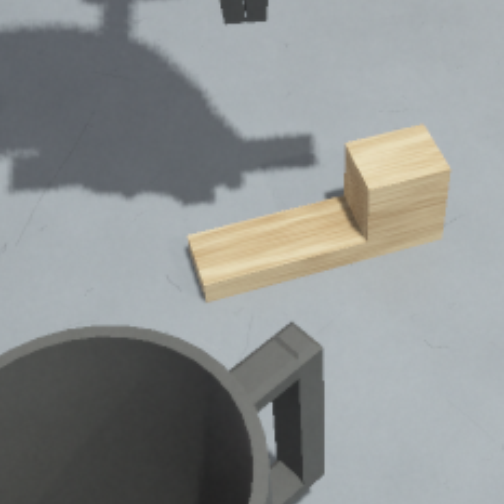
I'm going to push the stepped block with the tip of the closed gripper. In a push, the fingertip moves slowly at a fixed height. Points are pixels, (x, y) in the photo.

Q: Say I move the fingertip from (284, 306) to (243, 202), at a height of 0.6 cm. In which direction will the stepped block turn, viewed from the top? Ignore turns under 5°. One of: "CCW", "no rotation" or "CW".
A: CW

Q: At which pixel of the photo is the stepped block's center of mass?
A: (353, 211)
